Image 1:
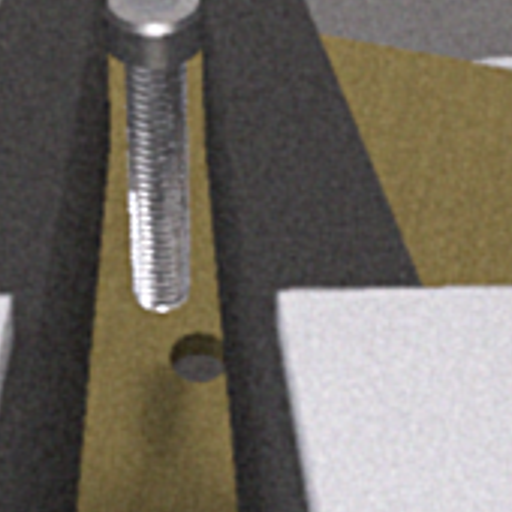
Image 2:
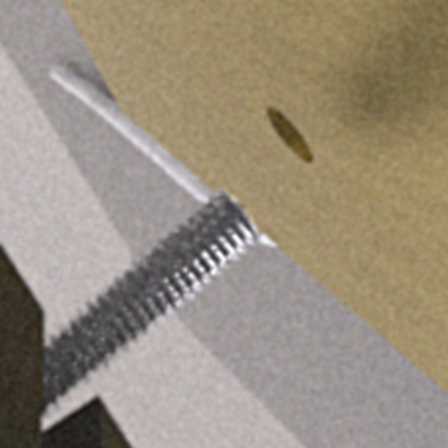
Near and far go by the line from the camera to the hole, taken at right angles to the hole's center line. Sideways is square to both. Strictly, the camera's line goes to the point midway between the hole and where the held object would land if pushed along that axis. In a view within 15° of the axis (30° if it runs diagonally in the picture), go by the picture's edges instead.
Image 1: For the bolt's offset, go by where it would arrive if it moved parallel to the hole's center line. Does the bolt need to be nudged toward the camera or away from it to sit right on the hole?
Toward it
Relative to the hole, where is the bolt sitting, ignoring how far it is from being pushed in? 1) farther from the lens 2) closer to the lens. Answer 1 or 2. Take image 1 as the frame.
1
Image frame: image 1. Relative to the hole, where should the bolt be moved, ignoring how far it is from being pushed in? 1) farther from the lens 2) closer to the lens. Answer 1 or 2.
2
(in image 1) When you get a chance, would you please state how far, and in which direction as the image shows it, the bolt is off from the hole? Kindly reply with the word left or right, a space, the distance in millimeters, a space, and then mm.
left 4 mm
